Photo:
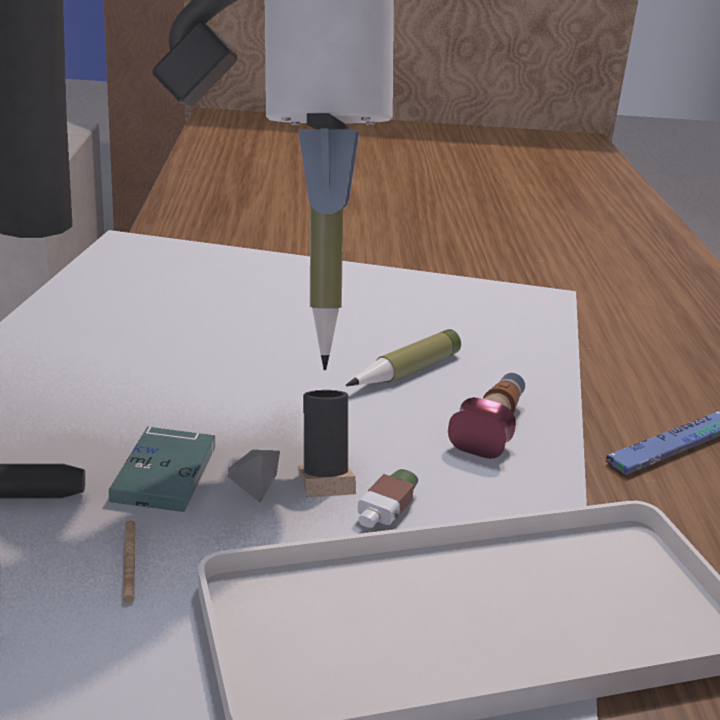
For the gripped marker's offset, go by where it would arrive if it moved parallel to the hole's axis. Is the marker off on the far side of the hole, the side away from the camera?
Yes
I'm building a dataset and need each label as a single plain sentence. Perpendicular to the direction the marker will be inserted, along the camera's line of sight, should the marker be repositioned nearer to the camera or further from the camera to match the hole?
It should be repositioned nearer to the camera.
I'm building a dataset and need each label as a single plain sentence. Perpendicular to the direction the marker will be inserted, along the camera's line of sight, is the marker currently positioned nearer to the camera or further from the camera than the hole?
It is positioned further from the camera.
